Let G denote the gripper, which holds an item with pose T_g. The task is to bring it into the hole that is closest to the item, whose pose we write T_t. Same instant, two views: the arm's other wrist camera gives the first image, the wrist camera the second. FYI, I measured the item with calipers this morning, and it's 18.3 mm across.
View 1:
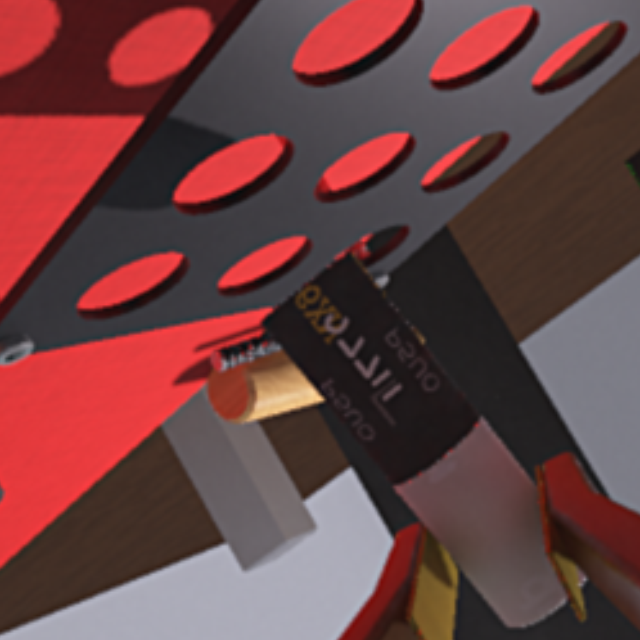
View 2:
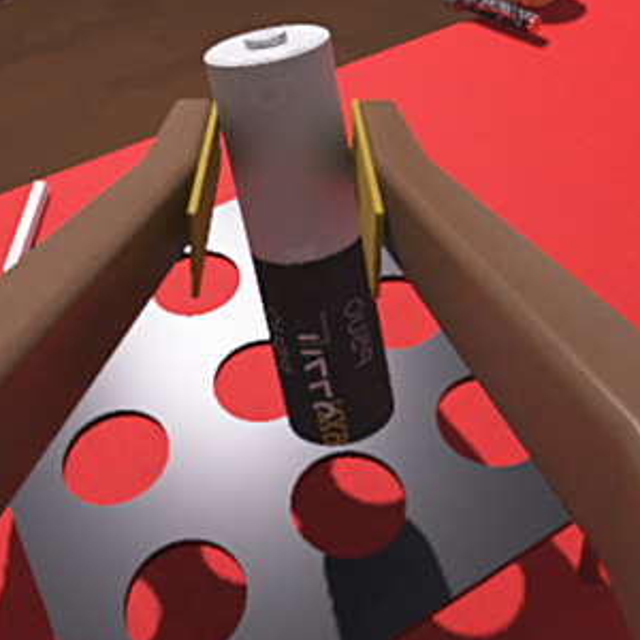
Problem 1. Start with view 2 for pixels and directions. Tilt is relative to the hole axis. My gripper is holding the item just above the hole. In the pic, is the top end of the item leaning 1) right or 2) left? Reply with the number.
2
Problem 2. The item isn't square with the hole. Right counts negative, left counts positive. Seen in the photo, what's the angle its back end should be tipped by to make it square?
-5°
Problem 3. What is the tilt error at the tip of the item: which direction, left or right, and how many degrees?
Right, 5°
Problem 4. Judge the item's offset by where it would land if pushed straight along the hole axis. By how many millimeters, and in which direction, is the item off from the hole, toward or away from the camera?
5.6 mm away from the camera
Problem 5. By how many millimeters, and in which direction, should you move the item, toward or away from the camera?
5.6 mm toward the camera
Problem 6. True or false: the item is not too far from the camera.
False
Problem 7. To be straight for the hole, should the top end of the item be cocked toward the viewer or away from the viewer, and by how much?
Toward the viewer, 18°
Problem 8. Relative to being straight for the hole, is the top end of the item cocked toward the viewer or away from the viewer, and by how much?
Away from the viewer, 18°
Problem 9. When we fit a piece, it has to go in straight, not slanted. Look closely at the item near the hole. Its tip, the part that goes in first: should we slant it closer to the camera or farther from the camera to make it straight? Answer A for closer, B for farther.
B
